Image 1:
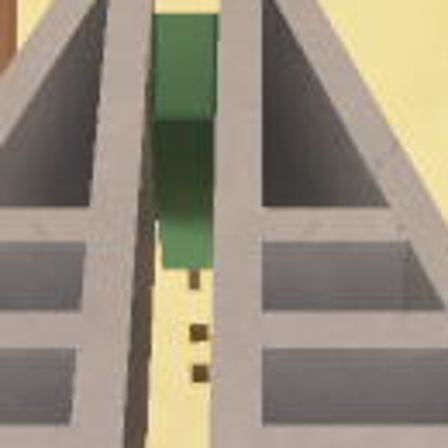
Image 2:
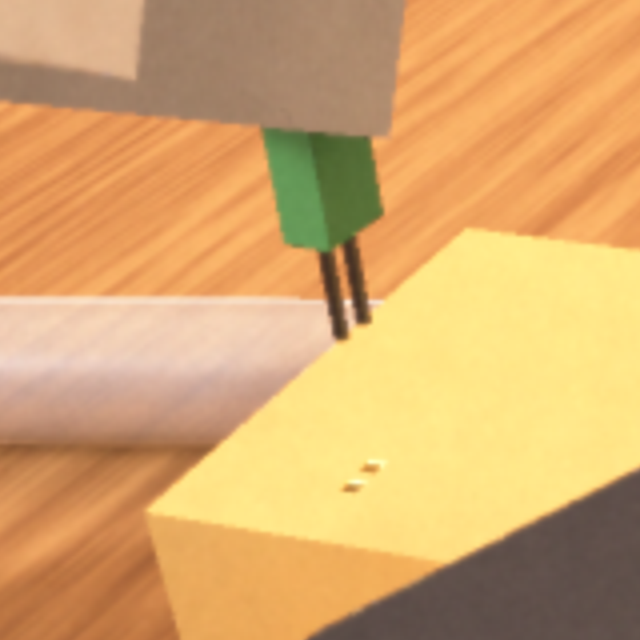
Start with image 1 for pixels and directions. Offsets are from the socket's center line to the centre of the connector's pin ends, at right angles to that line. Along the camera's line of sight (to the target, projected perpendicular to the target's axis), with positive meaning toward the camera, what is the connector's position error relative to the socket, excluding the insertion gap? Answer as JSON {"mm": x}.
{"mm": -2.6}

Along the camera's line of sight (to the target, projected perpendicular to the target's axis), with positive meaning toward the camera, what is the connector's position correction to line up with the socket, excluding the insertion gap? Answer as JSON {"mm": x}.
{"mm": 2.6}

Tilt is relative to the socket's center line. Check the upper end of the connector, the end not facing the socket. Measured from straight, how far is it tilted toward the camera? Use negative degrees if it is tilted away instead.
-3°
